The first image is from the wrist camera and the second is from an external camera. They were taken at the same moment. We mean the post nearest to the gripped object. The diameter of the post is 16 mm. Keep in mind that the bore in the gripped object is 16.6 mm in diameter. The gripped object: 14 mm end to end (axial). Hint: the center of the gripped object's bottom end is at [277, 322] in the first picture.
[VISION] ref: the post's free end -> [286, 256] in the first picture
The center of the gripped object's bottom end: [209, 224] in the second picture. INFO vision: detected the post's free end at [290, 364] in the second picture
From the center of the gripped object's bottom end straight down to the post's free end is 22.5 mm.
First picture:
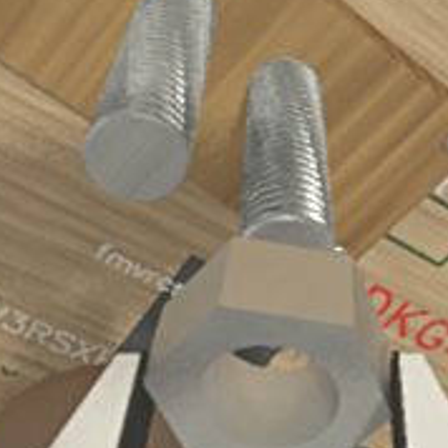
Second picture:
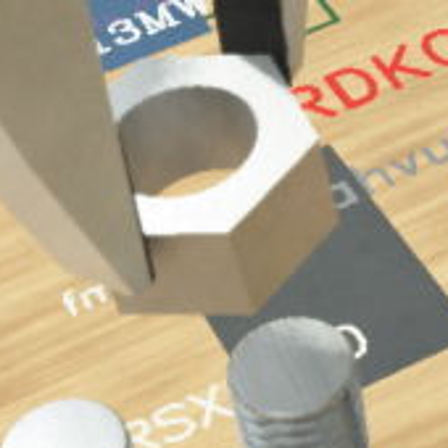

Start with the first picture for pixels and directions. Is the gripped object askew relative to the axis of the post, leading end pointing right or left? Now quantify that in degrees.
4 deg right
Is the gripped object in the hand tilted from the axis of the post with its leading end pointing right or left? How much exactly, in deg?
4 deg right
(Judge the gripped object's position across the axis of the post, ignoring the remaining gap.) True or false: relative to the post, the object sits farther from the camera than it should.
False
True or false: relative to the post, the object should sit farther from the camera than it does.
True
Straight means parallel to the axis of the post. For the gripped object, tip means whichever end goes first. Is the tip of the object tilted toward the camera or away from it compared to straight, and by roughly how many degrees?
Away from the camera, 2°
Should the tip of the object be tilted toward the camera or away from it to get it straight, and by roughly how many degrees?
Toward the camera, 2°
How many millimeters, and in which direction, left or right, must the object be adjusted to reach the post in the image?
1 mm, right
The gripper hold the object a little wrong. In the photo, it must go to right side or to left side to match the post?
Right side
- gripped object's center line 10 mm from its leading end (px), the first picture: [271, 377]
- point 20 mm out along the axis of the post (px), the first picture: [287, 346]
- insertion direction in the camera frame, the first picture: [-0.05, -0.54, 0.84]
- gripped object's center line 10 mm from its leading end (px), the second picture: [189, 163]
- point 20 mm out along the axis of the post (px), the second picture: [269, 249]
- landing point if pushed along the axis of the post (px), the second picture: [237, 354]
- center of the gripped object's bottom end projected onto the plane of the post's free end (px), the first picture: [278, 222]
